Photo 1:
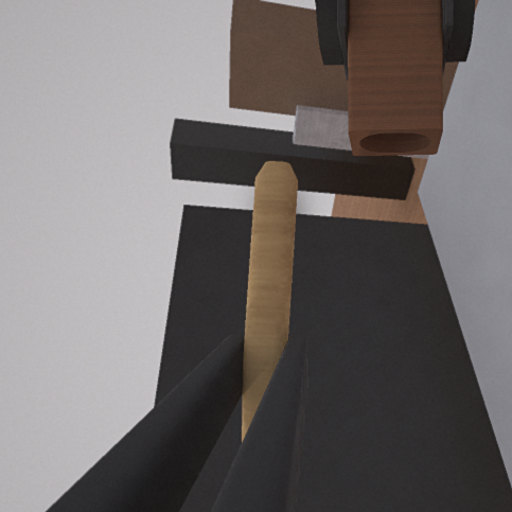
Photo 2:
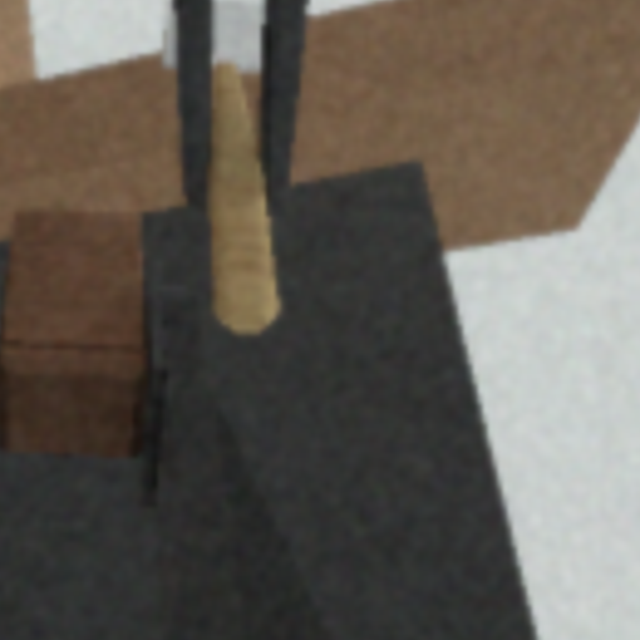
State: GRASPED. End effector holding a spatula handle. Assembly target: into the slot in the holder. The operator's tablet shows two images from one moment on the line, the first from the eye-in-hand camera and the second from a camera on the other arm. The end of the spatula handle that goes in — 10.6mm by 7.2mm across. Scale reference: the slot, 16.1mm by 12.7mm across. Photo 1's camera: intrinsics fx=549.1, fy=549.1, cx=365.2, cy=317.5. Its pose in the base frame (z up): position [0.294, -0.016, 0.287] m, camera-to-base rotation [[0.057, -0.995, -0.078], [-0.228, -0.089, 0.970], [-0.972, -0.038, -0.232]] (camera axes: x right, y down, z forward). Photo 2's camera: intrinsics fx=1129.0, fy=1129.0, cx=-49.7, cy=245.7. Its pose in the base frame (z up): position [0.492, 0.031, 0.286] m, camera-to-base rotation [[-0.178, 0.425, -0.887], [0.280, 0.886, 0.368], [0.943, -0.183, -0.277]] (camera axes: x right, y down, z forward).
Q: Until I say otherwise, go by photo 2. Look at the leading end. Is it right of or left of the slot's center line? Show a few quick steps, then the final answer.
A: Leading end at (247,322), slot at (75,254)
Gap along the axis ≈ 0.5 mm
Pushed straight in, it lands at (247,324)
Its miss has a component of 166.0 px right
Scale that way ≈ 6.11 px/mm
Offset = 166.0 / 6.11 = 27.2 mm
=> right
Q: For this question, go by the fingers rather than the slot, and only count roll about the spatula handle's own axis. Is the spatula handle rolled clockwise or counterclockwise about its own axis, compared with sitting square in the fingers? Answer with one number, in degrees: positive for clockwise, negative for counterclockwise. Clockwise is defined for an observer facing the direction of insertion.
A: -3
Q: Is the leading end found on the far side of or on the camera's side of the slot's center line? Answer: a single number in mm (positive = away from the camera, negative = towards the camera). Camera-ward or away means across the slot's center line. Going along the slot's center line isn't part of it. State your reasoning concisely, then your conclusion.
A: Photo 2: leading end at (247,322), slot at (75,254)
Photo 1: leading end at (277,164), slot at (395,143)
Let g be the gap along the axis, d the offset away from photo 2's camera, and s the offset to the right in photo 2
s ≈ 27.2 mm
In photo 2 it looks -10.3 mm out along the axis: 0.53 g - 0.84 d + 0.12 s = -10.3
In photo 1 it looks 4.5 mm out along the axis: 0.94 g + 0.33 d - 0.05 s = 4.5
Solving: g = 0.5 mm, d = 16.4 mm
=> 16.4
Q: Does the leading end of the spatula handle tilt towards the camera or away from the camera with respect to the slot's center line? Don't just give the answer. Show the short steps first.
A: Leading end at (247,322)
50 mm back along its center line: (234,173)
If it were straight, that would be at (220,182)
The difference has a component of 8.1 px towards the camera
At about 4.3 px/mm, that's 8.1 / 4.3 = 1.9 mm
Its tail end leans asin(1.9 / 50) = 2° that way, so its leading end points away from the camera
=> away
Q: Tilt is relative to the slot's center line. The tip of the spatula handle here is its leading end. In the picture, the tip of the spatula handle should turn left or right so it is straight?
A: right
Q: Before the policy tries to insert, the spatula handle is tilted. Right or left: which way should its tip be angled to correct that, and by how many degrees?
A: Right, 3 degrees
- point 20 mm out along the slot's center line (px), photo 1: (395,231)
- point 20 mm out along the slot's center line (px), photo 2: (77,196)
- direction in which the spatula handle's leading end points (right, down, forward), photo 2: [-0.16, 0.56, -0.82]
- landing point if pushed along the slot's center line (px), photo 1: (277,162)
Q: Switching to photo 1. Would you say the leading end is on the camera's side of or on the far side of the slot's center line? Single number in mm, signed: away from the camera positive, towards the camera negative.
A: 15.4
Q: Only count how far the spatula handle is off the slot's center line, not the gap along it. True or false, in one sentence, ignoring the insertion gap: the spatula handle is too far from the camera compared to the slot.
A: True, it is too far from the camera.
